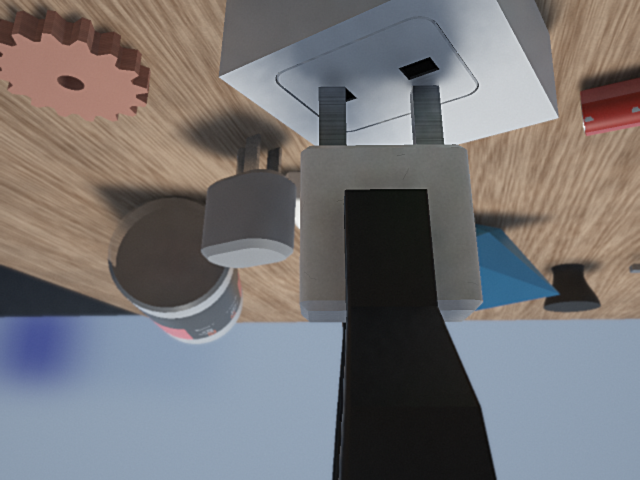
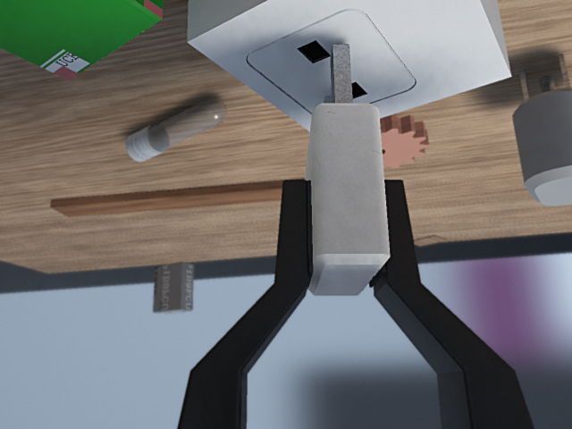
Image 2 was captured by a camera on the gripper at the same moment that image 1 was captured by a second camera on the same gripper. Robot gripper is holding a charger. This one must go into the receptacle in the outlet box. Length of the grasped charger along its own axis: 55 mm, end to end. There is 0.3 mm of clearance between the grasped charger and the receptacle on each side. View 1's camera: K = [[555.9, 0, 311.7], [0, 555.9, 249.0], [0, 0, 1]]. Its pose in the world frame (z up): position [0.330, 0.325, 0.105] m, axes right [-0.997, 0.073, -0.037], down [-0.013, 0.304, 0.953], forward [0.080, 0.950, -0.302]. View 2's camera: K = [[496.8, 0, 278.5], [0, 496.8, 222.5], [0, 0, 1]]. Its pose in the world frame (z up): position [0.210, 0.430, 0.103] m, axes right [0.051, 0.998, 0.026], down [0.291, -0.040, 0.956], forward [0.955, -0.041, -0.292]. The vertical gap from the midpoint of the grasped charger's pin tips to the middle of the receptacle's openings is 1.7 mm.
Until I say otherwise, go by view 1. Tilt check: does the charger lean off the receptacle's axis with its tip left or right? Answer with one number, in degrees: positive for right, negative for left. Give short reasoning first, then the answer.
Tip at [377, 89]
20 mm back along its center line: [381, 164]
If it were straight, that would be at [377, 165]
The difference has a component of 3.5 px right
At about 4.42 px/mm, that's 3.5 / 4.42 = 0.8 mm
Its tail end leans asin(0.8 / 20) = 2° that way, so its tip points left
Answer: -2
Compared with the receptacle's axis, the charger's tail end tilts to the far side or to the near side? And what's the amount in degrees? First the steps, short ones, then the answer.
If it were straight, the charger would be seen about 56° from end-on
It's seen about 55° from end-on
Its tail end leans 56 - 55 = 1° to the near side, so its tip points to the far side
Answer: near side, 1°
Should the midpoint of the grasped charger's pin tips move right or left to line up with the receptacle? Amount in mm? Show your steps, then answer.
Tip at [377, 89], receptacle at [376, 83]
Gap along the axis ≈ 1.7 mm
Pushed straight in, it lands at [377, 83]
Its miss has a component of 1.0 px right
Scale that way ≈ 4.19 px/mm
Offset = 1.0 / 4.19 = 0.2 mm
Answer: left, 0.2 mm
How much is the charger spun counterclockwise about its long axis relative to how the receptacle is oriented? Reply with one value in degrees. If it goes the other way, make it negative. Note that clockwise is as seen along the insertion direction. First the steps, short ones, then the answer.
Across its tip, its midline runs from [318, 90] to [437, 88]
Matched to the receptacle, that would run from [328, 109] to [433, 67]
So it's rolled about 34° clockwise
Answer: -34
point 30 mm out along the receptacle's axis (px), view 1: [376, 199]
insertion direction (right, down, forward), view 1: [0.04, -0.95, 0.30]
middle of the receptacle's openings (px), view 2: [335, 72]
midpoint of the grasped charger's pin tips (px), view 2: [334, 78]
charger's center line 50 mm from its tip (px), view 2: [342, 260]
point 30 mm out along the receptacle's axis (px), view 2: [342, 177]
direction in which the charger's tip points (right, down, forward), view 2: [0.00, -0.94, 0.33]
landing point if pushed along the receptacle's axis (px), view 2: [334, 72]
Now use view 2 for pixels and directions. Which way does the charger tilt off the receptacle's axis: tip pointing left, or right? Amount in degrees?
right, 1°
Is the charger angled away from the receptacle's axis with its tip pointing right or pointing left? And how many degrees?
right, 1°
